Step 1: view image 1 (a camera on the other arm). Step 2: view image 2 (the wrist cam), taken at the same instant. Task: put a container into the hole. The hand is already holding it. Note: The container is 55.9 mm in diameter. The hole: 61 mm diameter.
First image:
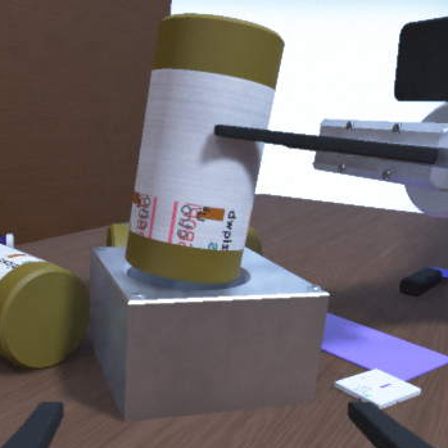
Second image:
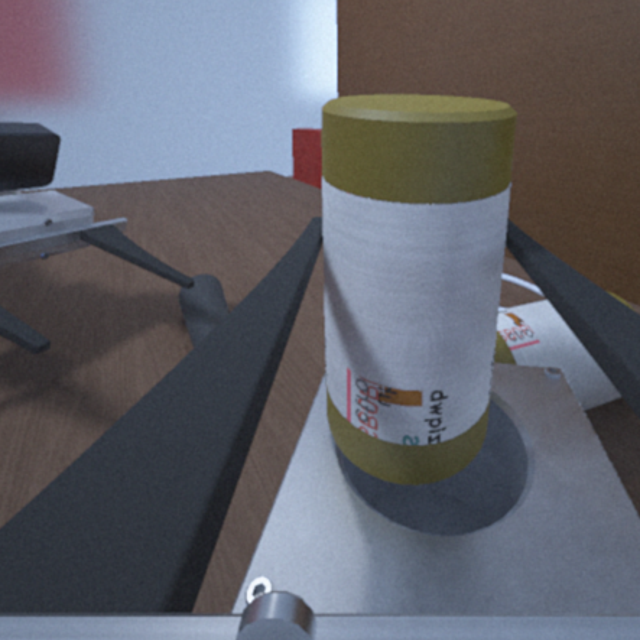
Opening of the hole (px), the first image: (186, 271)
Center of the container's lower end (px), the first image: (181, 269)
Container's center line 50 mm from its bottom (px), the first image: (199, 165)
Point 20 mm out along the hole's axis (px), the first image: (189, 232)
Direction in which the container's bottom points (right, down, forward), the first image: [-0.16, 0.95, 0.26]
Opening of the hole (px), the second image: (431, 431)
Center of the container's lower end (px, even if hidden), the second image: (405, 405)
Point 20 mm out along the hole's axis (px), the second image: (432, 376)
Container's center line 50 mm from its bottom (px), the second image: (410, 278)
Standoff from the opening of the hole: 3 mm
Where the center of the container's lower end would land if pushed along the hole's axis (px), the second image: (405, 414)
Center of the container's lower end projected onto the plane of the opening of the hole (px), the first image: (180, 276)

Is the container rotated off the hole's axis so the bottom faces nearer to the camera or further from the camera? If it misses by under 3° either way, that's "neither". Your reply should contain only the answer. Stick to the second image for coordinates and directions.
Further

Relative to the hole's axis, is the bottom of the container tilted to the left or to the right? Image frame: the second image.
Left

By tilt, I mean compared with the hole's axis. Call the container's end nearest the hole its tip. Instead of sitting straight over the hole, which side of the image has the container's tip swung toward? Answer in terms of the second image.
Left

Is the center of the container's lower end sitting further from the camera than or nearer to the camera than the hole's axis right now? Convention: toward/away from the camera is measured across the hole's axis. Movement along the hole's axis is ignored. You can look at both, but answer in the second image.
Further

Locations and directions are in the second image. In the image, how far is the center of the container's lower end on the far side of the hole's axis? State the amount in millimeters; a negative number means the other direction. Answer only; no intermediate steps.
6

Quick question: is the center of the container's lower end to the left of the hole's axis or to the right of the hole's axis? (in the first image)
Left
